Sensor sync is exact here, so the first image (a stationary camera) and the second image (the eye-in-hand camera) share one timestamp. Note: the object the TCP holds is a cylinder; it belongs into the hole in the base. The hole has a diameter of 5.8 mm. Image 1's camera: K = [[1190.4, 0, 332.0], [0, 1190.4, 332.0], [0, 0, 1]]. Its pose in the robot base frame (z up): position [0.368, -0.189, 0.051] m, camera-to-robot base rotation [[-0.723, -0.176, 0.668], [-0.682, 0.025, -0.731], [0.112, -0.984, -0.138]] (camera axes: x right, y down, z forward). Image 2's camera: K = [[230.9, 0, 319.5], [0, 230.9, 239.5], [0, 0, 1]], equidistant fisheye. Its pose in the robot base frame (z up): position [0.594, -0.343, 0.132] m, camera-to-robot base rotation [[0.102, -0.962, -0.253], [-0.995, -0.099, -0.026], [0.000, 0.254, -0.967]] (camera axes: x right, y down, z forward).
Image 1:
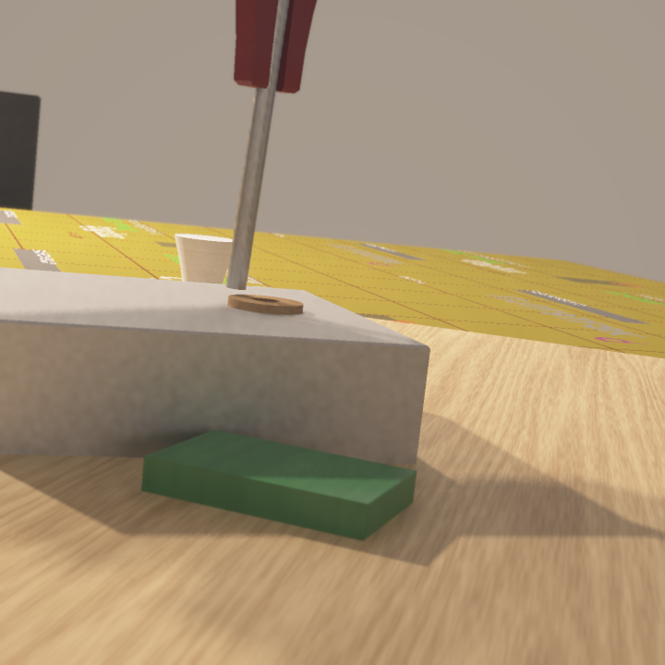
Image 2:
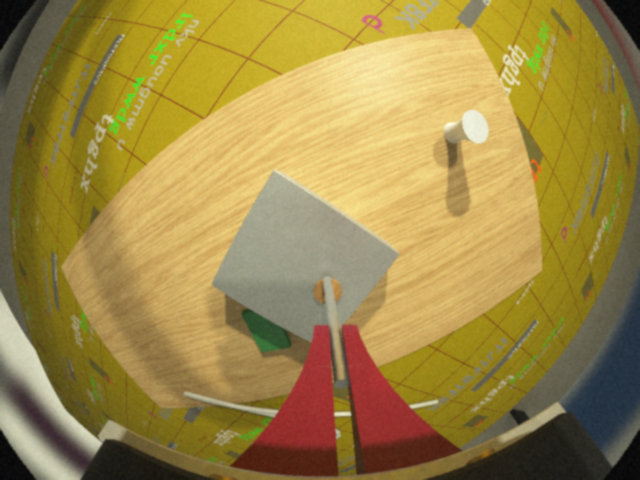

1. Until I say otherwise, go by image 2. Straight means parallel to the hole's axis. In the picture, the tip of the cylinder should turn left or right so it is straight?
right
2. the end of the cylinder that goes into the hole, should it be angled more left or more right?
right
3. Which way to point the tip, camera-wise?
Away from the camera.
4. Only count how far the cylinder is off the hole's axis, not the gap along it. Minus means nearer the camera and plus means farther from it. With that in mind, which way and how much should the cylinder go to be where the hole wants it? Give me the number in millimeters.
+7.8 mm
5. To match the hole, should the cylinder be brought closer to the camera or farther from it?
Farther
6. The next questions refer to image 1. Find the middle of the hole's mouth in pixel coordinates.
(265, 300)
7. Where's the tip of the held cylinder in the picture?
(235, 288)
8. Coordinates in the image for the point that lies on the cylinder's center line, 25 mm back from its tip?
(254, 164)
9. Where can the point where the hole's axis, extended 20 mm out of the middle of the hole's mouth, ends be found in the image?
(276, 199)
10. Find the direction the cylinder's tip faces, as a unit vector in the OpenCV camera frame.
[-0.16, 0.98, 0.13]
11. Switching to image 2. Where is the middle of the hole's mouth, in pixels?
(327, 292)
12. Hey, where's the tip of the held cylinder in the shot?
(327, 279)
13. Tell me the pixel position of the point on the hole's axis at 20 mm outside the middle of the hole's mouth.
(329, 312)
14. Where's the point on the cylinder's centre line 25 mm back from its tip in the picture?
(330, 306)
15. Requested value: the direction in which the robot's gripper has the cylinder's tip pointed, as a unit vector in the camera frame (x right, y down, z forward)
[-0.04, -0.28, 0.96]
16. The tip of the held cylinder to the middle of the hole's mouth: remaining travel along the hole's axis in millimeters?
1.2 mm
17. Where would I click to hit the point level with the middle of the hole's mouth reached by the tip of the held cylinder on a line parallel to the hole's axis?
(326, 278)
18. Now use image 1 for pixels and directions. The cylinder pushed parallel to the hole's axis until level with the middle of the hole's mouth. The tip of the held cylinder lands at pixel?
(235, 294)
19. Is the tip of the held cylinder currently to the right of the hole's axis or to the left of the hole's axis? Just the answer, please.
left
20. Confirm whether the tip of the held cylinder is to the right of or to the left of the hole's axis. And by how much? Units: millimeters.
left, 6.2 mm
